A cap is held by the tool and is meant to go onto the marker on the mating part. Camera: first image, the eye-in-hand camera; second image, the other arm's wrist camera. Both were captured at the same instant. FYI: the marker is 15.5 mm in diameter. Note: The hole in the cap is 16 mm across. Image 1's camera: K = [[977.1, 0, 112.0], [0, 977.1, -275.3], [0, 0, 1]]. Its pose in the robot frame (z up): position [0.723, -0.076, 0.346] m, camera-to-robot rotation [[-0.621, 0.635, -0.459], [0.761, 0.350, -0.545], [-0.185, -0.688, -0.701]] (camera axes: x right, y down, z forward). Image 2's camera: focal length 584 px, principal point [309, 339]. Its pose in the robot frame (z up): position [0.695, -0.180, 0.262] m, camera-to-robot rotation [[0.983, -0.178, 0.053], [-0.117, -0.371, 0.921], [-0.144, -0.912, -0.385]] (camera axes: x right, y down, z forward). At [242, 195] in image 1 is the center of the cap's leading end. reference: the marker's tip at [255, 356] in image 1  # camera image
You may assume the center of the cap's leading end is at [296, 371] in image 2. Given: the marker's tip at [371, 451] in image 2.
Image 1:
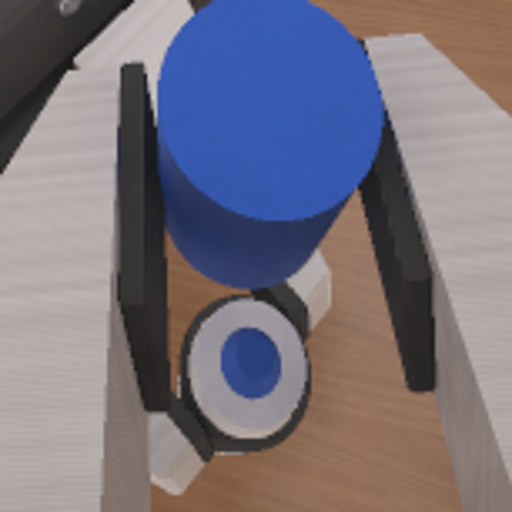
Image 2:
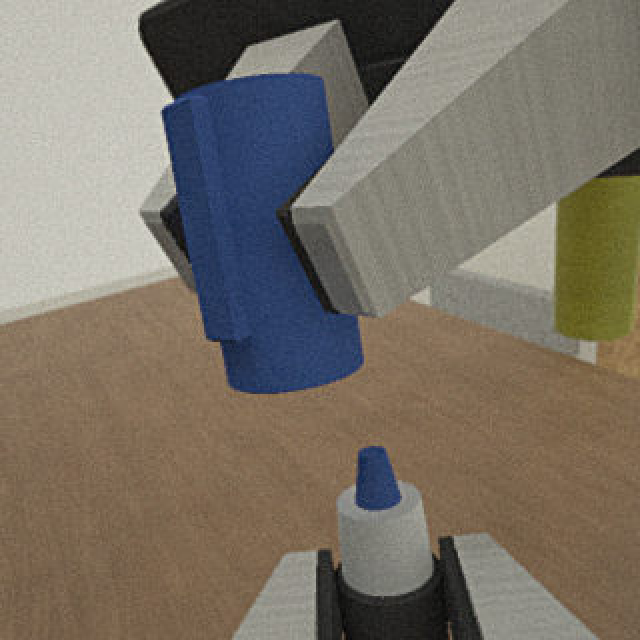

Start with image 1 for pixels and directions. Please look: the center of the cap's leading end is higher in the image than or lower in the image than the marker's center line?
higher
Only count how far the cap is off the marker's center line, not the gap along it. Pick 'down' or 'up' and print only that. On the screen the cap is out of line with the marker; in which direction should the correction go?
down
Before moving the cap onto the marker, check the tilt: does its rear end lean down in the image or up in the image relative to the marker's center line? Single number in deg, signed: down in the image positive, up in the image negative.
0
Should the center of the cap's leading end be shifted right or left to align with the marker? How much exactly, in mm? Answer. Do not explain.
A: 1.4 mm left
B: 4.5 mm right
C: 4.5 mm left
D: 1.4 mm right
D
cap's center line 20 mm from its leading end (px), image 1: [254, 149]
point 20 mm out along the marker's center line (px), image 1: [267, 340]
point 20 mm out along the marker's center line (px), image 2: [356, 332]
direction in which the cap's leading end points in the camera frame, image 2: [0.16, 0.97, 0.21]
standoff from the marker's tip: 18.0 mm
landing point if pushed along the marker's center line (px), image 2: [314, 490]
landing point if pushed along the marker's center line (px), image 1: [234, 225]
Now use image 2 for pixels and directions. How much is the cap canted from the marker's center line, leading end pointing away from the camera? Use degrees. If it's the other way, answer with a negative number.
0
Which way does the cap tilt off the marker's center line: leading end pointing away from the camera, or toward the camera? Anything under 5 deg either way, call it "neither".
neither
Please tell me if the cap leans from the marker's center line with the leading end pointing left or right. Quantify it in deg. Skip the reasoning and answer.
1 deg right
